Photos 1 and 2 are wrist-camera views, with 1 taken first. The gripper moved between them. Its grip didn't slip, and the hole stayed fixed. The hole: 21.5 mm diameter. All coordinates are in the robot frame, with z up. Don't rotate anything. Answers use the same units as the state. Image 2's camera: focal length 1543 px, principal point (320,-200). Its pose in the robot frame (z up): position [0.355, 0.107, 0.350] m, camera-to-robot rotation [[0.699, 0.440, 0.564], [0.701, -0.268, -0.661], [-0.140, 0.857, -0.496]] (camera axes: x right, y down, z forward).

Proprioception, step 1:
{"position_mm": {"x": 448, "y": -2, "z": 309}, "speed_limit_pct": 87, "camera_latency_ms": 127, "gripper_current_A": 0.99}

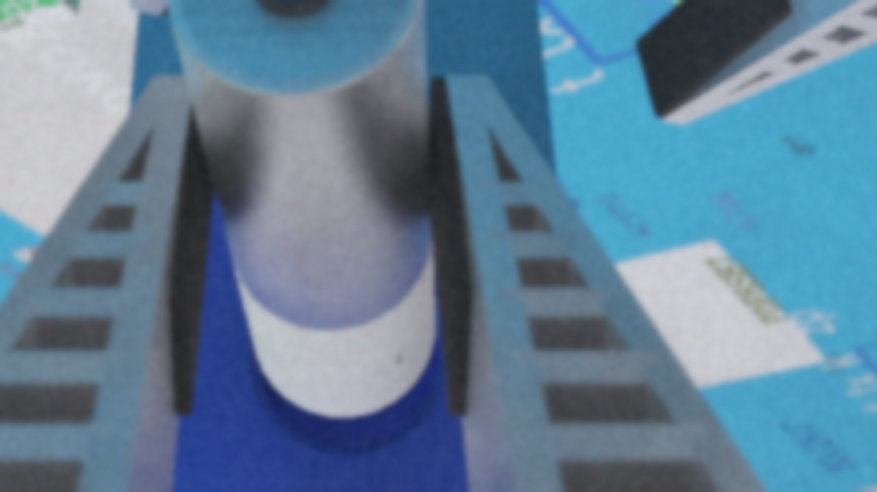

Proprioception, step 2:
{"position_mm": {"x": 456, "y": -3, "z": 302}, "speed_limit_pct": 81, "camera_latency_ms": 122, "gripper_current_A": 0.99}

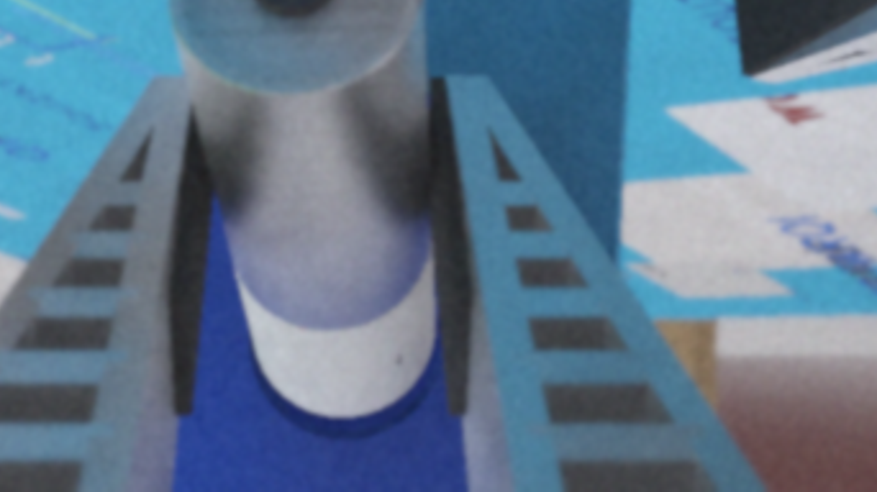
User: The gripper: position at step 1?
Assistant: {"x": 448, "y": -2, "z": 309}
